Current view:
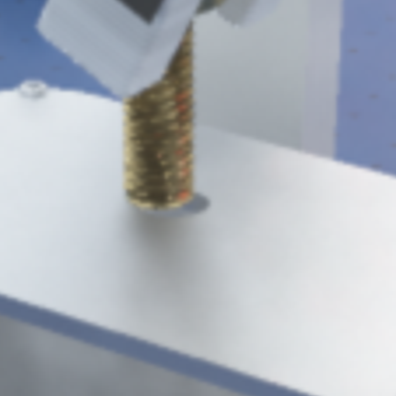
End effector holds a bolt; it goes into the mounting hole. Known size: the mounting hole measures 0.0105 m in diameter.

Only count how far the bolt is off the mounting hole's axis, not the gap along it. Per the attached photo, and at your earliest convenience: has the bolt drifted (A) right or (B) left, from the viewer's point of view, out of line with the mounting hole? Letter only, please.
B
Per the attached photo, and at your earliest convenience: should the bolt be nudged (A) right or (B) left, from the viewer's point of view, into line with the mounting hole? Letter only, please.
A
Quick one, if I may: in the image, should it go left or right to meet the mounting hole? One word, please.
right
